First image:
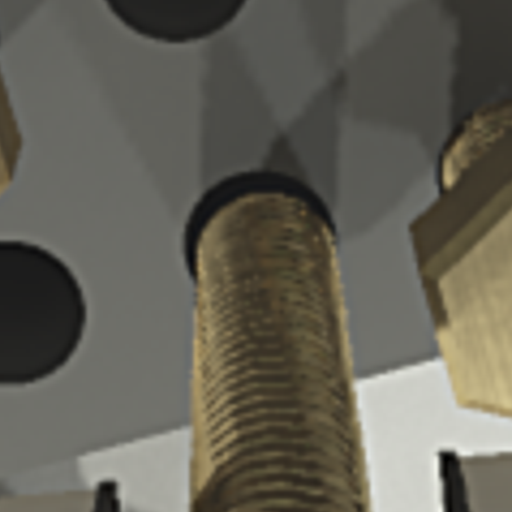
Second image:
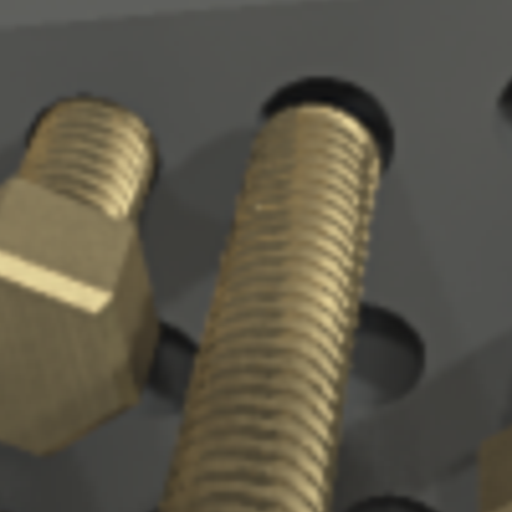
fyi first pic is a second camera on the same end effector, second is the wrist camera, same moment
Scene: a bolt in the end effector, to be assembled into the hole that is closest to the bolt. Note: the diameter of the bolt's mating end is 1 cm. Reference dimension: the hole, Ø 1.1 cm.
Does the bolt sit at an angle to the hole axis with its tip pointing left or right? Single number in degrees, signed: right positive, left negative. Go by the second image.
0.3

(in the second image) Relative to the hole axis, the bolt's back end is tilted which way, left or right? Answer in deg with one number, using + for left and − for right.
0.3

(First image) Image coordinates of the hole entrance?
(260,244)

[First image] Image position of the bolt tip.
(266,257)

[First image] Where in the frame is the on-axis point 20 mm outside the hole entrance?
(263,348)

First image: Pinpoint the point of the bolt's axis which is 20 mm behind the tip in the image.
(272,365)

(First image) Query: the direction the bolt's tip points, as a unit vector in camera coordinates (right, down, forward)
[0.00, -0.23, 0.97]

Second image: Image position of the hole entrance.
(324,139)

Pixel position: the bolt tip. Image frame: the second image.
(315,158)

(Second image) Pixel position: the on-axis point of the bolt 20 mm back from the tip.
(283,312)

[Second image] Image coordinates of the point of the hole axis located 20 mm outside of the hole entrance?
(296,287)

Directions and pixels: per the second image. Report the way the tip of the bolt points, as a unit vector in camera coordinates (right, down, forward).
[0.03, -0.51, 0.86]

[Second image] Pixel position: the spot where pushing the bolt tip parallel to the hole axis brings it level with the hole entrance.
(319,138)

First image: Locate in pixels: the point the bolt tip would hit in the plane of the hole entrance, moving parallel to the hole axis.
(265,243)
